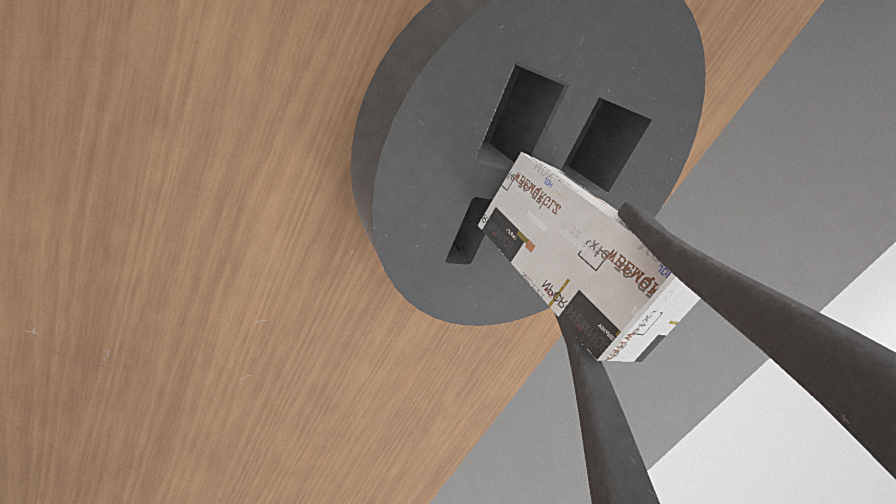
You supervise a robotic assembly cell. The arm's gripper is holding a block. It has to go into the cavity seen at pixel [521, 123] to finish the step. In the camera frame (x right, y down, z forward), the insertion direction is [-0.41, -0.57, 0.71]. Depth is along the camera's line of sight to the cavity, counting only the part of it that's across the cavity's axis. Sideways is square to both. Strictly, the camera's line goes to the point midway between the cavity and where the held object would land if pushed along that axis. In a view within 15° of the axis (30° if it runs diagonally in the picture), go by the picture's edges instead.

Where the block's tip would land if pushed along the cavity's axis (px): [516, 195]
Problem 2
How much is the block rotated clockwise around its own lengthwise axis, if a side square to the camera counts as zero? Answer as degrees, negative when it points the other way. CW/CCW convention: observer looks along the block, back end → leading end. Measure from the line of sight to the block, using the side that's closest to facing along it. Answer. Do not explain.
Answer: -14.9
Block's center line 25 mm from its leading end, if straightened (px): [553, 228]
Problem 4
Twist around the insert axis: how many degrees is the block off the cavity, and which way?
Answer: 7.7°, clockwise
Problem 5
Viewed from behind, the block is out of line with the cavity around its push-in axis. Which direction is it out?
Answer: Clockwise
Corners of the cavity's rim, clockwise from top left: [516, 65], [566, 86], [525, 171], [477, 160]
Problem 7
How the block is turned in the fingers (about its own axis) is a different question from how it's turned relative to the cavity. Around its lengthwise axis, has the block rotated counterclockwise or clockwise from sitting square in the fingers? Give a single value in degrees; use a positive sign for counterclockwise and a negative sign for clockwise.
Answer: -7.7
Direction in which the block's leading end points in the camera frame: [-0.41, -0.57, 0.71]
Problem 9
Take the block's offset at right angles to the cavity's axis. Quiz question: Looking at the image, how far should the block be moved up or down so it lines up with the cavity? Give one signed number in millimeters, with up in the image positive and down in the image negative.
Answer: +22.5 mm
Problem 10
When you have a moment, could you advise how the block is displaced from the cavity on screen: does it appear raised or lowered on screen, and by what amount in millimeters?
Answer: Lowered, 22.5 mm
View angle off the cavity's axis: 39.6°
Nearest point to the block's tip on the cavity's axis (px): [523, 124]
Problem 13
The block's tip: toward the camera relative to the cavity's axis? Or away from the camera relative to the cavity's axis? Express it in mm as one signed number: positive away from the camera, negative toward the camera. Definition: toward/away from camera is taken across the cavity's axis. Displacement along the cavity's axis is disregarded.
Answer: 21.0
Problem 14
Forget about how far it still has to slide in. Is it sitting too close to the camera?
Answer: No
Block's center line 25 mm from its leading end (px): [553, 228]
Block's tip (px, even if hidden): [517, 196]
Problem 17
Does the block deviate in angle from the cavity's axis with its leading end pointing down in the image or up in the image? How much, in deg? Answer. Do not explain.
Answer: 0.0°
